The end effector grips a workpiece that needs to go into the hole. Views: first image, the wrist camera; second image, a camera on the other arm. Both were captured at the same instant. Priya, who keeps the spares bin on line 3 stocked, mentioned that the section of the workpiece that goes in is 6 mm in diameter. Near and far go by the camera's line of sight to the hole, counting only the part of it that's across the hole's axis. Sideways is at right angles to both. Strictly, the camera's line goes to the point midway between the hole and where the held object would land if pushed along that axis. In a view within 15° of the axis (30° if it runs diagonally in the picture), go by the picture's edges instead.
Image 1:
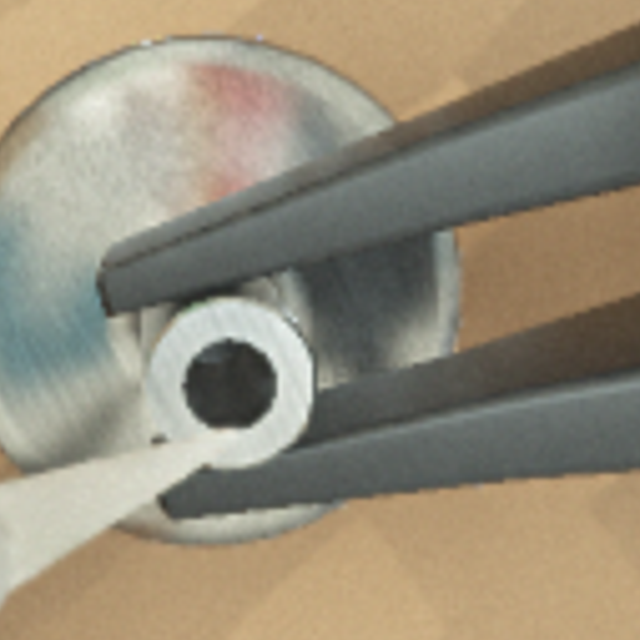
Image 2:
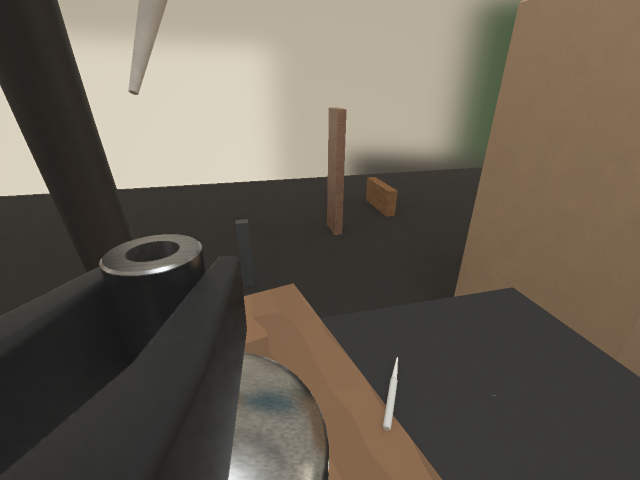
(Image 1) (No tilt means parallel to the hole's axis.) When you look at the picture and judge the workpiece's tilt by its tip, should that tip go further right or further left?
The tip should go further left.
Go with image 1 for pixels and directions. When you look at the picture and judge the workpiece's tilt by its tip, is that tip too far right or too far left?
The tip is too far right.
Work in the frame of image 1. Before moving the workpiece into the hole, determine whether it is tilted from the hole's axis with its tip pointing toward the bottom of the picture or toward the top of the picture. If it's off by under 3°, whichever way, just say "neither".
neither
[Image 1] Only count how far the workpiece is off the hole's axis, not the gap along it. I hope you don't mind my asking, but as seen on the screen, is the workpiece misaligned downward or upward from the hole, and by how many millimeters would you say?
Upward, 1.1 mm
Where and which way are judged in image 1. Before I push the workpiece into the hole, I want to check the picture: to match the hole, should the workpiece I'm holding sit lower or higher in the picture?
lower
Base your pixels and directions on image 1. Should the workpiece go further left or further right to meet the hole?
right
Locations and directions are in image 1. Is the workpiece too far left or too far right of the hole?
left
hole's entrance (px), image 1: (230, 385)
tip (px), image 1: (230, 436)
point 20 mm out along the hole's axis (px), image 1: (246, 441)
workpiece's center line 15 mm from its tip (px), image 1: (122, 482)
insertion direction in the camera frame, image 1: [0.00, -0.24, 0.97]
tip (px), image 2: (133, 92)
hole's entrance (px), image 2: (153, 250)
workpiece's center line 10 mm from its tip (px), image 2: (147, 24)
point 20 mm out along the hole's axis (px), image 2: (123, 117)
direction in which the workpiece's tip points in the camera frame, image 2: [-0.15, 0.99, -0.09]
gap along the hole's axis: 23.1 mm
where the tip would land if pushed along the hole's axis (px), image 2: (164, 248)
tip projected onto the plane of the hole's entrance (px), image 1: (213, 373)
